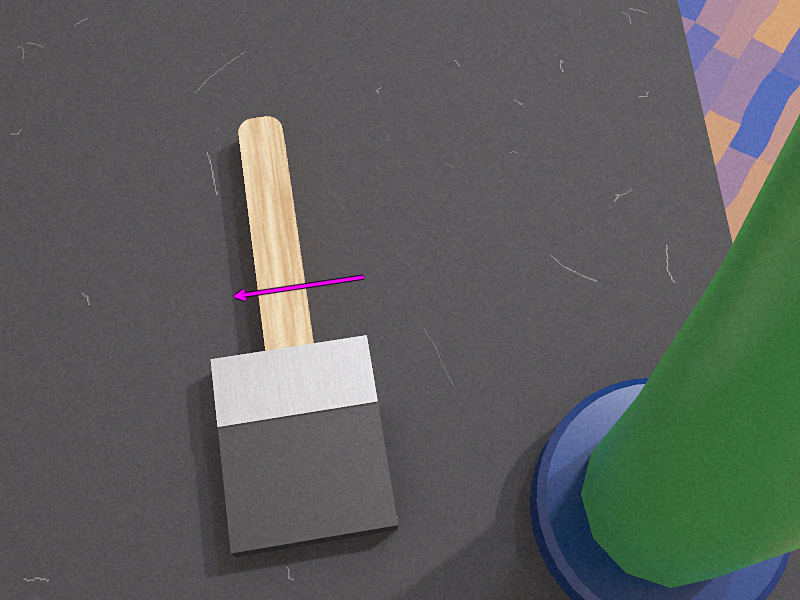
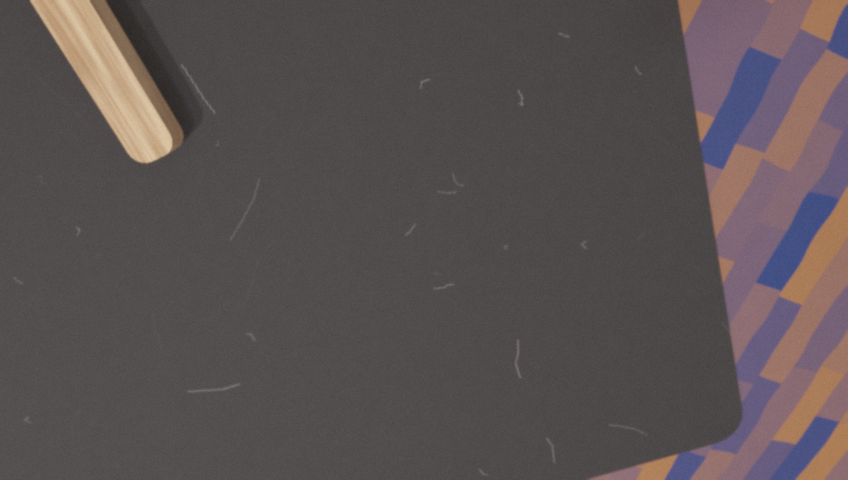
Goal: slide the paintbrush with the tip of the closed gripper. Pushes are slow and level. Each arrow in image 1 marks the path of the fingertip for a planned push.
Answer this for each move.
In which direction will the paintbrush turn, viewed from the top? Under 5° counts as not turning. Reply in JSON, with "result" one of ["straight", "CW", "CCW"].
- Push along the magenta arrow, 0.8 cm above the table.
{"result": "CCW"}
